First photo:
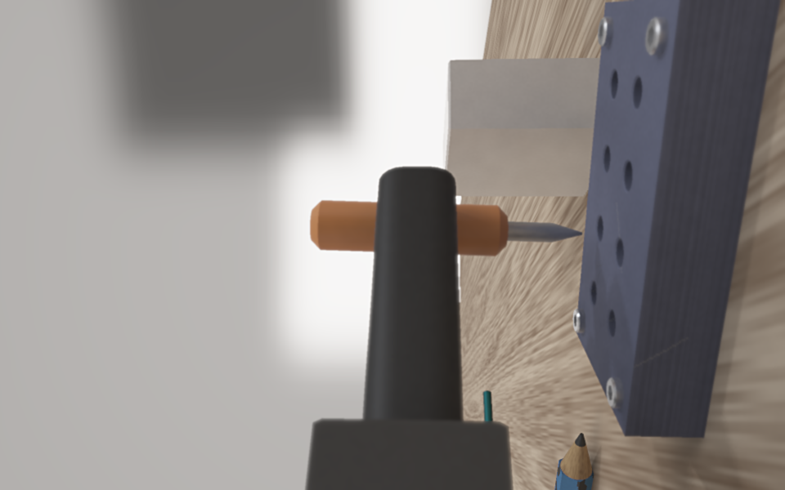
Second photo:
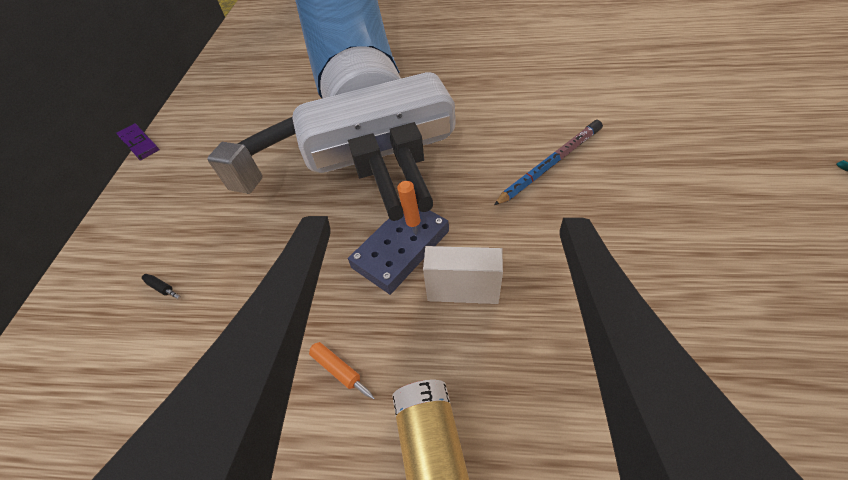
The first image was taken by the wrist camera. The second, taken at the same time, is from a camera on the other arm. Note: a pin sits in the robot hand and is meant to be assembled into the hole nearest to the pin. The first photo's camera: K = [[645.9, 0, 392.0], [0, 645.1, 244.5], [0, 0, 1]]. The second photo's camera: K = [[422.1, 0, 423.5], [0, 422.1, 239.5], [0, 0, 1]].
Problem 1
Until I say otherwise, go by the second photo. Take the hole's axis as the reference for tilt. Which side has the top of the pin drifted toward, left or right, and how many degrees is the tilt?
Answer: Left, 3°
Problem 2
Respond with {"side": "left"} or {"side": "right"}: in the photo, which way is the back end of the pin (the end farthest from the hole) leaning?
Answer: {"side": "left"}
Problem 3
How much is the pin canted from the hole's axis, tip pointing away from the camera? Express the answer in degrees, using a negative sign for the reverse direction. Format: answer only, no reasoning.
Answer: 1
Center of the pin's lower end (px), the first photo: (582, 233)
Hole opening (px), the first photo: (599, 228)
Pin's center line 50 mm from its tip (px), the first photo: (344, 225)
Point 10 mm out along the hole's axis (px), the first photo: (550, 228)
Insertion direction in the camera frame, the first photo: [1.00, 0.00, -0.05]
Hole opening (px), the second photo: (413, 238)
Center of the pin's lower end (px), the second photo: (416, 235)
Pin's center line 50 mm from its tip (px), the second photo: (406, 191)
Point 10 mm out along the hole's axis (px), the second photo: (412, 230)
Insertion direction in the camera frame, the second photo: [0.07, 0.59, 0.80]
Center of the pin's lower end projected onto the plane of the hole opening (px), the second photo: (416, 237)
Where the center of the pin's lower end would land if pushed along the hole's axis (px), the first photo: (596, 233)
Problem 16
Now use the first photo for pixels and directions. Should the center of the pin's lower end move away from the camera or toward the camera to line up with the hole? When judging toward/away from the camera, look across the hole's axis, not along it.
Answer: Toward
